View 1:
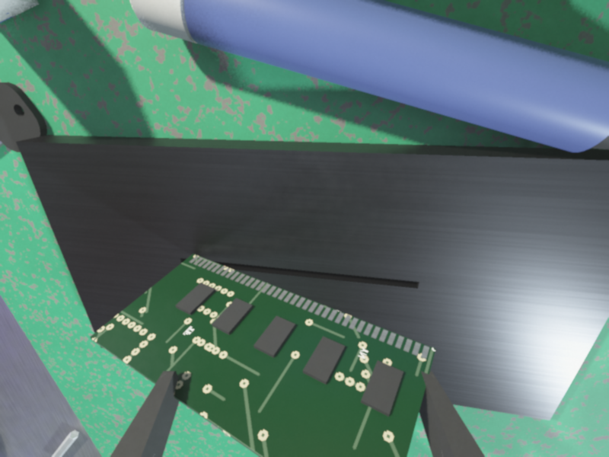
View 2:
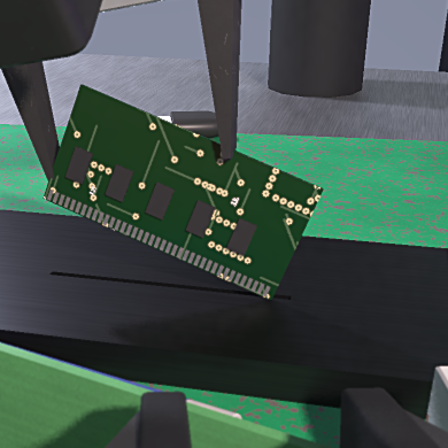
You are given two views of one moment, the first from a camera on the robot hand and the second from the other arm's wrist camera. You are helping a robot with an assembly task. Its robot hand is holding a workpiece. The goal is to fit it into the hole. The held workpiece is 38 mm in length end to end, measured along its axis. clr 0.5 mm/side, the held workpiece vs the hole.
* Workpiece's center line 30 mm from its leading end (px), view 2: [190, 161]

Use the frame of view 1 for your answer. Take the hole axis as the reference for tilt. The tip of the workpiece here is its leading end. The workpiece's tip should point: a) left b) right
a

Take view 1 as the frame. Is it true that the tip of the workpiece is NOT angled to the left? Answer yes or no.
yes

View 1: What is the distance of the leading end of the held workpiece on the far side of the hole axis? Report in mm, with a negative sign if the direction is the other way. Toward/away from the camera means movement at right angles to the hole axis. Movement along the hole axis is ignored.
-2.7

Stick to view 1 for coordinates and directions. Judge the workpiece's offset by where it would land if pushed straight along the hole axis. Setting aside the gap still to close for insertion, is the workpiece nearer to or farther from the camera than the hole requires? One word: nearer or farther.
nearer

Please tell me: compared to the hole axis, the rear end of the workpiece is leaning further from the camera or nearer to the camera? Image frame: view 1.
Further
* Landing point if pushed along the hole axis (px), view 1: [300, 268]
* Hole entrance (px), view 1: [291, 272]
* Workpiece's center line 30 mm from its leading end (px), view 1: [225, 380]

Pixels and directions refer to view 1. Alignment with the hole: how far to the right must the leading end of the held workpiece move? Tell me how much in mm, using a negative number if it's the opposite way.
-2.3

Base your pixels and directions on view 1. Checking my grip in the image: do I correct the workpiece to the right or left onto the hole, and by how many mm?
Left, 2.3 mm
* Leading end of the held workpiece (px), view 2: [156, 248]
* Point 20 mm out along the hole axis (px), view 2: [166, 228]
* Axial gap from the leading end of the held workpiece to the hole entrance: 13.6 mm
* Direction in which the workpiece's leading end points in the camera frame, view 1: [0.50, -0.54, 0.67]
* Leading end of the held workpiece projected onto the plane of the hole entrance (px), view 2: [156, 286]
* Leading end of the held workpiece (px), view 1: [291, 293]
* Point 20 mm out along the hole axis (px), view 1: [276, 312]
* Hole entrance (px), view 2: [166, 285]

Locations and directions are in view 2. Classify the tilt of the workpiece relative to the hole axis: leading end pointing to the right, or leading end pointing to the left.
Left

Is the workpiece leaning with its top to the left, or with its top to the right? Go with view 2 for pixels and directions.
Top to the right
